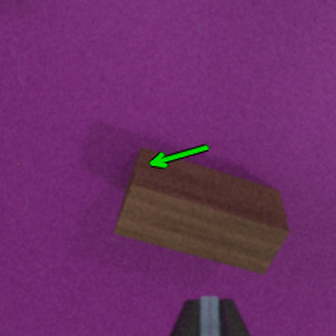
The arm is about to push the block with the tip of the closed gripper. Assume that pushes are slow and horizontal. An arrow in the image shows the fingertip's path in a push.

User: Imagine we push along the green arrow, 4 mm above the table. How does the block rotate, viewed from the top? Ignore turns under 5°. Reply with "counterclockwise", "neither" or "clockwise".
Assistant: counterclockwise
